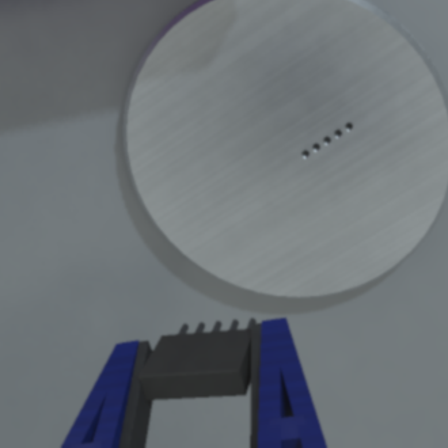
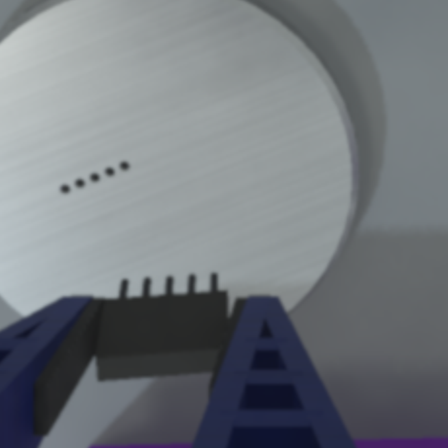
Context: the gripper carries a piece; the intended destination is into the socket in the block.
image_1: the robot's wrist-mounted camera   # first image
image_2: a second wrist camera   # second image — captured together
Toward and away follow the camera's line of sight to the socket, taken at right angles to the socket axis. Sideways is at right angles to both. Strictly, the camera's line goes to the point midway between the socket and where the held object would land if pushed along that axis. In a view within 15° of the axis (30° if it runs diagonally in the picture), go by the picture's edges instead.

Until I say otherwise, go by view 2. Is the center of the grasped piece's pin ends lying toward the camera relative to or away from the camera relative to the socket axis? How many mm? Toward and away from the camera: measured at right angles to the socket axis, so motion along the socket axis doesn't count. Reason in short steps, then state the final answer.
View 2: leading end at (169, 278), socket at (94, 177)
View 1: leading end at (218, 324), socket at (327, 140)
Let g be the gap along the axis, d the offset away from view 2's camera, and s the offset to the right in view 2
s ≈ 19.2 mm
In view 2 it looks 9.7 mm out along the axis: 0.48 g + 0.87 d - 0.08 s = 9.7
In view 1 it looks 35.3 mm out along the axis: 0.36 g - 0.92 d - 0.14 s = 35.3
Solving: g = 57.5 mm, d = -18.8 mm
Answer: 18.8 mm toward

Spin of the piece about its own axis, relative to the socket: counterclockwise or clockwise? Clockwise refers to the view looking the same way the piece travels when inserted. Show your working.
Across its leading end, its midline runs from (120, 282) to (218, 275)
Matched to the socket, that would run from (125, 297) to (214, 260)
So it's rolled about 22° clockwise
Answer: clockwise

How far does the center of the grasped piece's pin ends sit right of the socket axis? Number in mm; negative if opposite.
19.2

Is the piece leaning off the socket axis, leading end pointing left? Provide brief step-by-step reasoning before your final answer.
Leading end at (169, 278)
10 mm back along its center line: (166, 321)
If it were straight, that would be at (160, 316)
The difference has a component of 7.6 px right
At about 6.69 px/mm, that's 7.6 / 6.69 = 1.1 mm
Its back end leans asin(1.1 / 10) = 6° that way, so its leading end points left
Answer: yes
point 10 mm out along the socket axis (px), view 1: (327, 155)
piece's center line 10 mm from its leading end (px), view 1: (205, 354)
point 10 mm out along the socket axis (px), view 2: (84, 200)
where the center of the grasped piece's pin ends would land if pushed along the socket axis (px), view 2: (208, 129)
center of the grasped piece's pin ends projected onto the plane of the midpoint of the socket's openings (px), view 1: (248, 194)
